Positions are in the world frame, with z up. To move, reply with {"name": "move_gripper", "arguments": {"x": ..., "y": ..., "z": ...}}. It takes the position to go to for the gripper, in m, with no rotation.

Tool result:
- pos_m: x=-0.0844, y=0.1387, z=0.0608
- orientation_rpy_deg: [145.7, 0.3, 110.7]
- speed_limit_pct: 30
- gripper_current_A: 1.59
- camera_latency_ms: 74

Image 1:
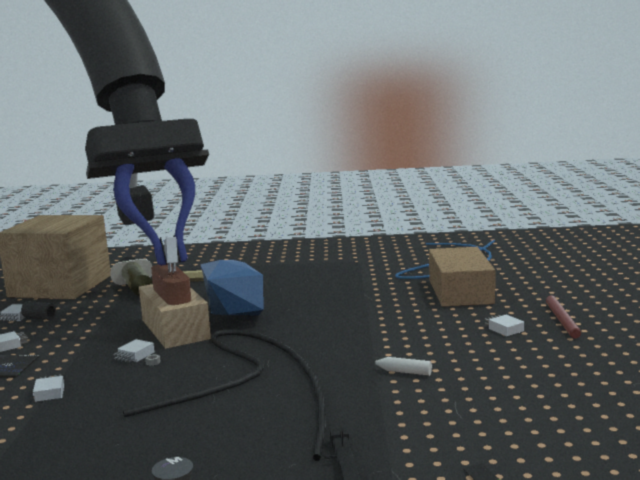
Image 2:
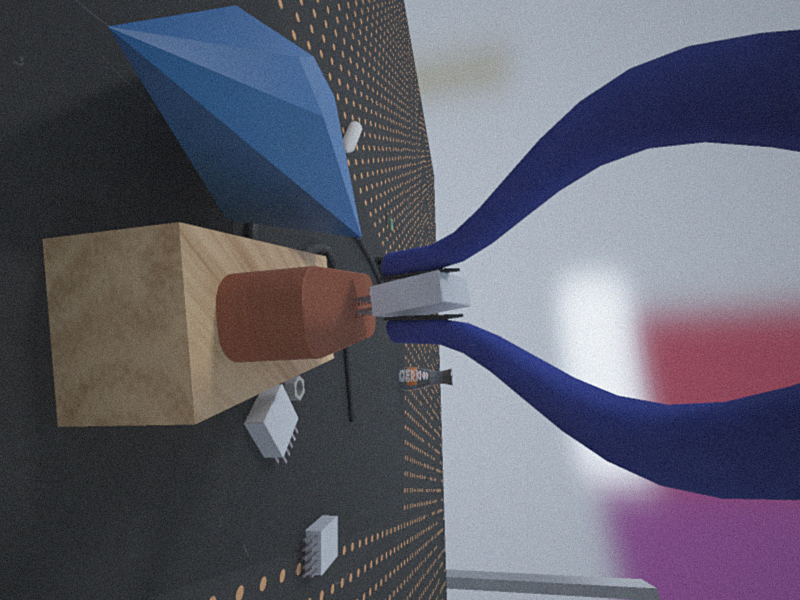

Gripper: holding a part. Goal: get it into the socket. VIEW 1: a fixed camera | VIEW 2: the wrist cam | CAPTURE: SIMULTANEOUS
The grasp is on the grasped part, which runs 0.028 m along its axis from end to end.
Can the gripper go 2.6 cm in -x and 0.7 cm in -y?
{"name": "move_gripper", "arguments": {"x": -0.1104, "y": 0.1317, "z": 0.0608}}
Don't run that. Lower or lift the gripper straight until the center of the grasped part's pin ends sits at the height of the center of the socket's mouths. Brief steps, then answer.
Now at x=-0.0844, y=0.1387, z=0.0608
Move by x=0.0000, y=0.0000, z=-0.0032
x: -0.0844 + 0.0000 = -0.0844
y: 0.1387 + 0.0000 = 0.1387
z: 0.0608 - 0.0032 = 0.0576
=> {"name": "move_gripper", "arguments": {"x": -0.0844, "y": 0.1387, "z": 0.0576}}
